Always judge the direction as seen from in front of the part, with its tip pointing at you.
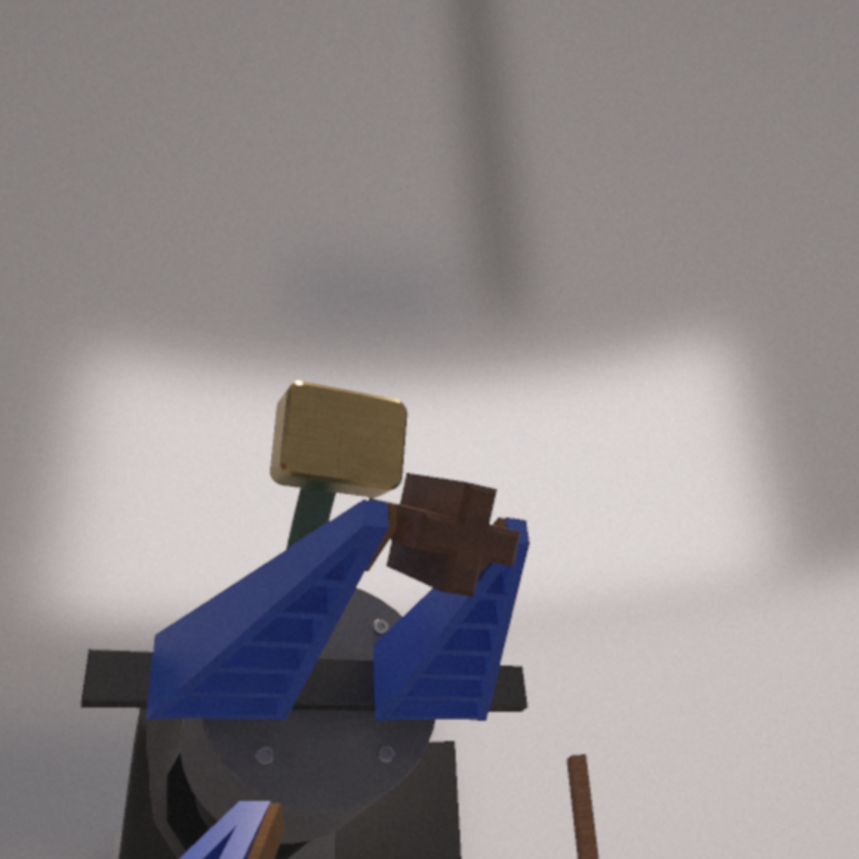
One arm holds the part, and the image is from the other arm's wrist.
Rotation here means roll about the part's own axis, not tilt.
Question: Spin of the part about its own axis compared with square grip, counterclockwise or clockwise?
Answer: Clockwise
